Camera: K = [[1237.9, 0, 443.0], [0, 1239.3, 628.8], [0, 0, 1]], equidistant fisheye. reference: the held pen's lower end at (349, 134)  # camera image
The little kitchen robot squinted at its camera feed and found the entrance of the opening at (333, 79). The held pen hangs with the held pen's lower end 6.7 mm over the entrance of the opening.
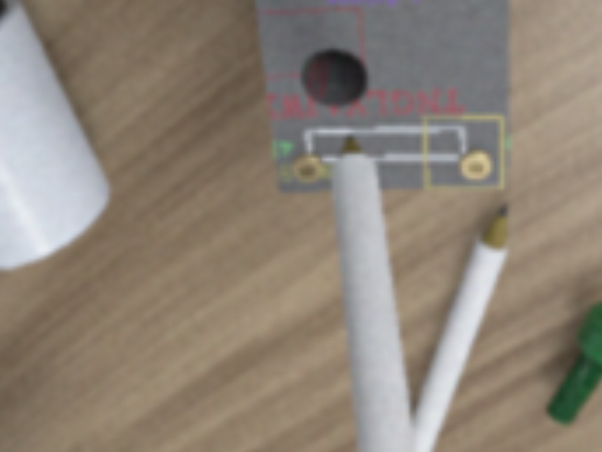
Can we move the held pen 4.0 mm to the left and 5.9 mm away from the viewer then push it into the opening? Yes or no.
No. That move goes the wrong way. Tilt the held pen's back end 9° to the left and 4° toward the viewer, pivoting on its leading end. Move the held pen 4.0 mm to the left and 5.9 mm toward the viewer. Then push it straight in.
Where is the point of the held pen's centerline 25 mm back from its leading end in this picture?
(360, 231)
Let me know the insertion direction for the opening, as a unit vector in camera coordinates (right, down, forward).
[0.02, -0.80, 0.60]
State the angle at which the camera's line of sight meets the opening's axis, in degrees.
28°
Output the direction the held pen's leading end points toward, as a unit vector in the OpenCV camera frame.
[-0.12, -0.85, 0.52]
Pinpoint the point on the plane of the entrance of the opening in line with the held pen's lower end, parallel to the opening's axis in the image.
(352, 114)
